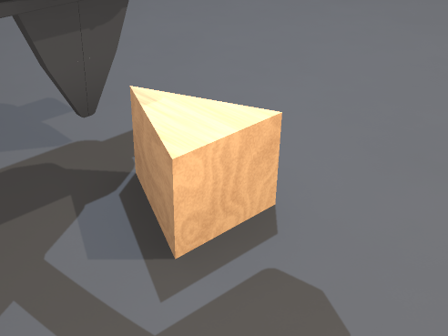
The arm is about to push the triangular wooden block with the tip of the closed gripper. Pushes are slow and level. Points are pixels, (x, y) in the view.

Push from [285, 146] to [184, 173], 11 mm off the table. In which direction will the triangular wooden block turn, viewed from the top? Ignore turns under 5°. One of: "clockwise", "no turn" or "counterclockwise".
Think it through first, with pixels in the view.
In the view, it goes mostly left.
The center of mass is at [194, 164]. Projected to the push's height, it's at [194, 187].
The push's line passes above the center of mass.
Pushing left, above the center of mass, turns it counterclockwise.
Answer: counterclockwise
